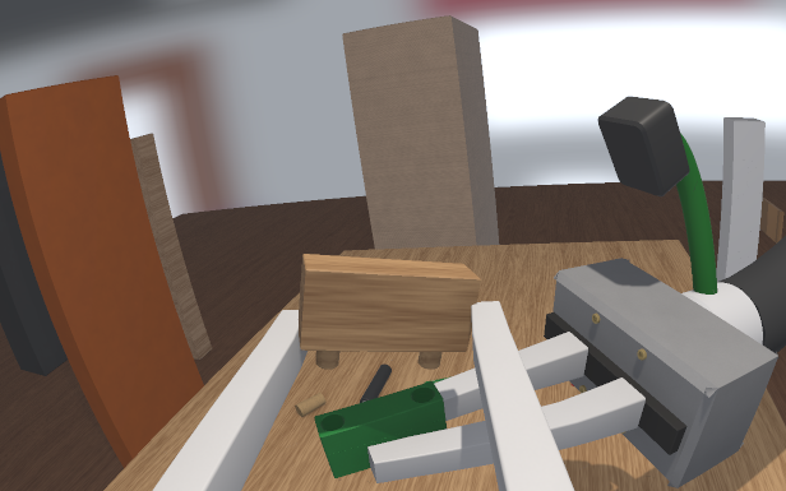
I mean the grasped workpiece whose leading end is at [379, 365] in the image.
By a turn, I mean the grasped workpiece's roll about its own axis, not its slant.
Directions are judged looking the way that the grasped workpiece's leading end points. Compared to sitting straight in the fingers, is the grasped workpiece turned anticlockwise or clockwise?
Anticlockwise
